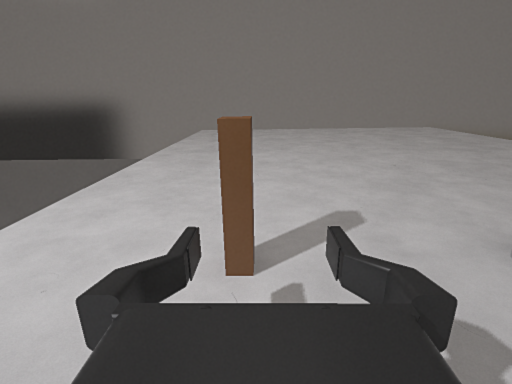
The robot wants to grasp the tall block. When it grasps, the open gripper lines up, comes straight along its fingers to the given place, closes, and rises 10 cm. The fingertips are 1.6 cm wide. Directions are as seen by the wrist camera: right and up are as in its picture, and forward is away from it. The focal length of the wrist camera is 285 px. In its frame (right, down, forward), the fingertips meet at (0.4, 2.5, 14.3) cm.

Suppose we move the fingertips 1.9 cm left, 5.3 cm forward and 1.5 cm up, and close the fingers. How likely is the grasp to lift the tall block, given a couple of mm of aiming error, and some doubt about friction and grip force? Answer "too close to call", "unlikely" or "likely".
too close to call
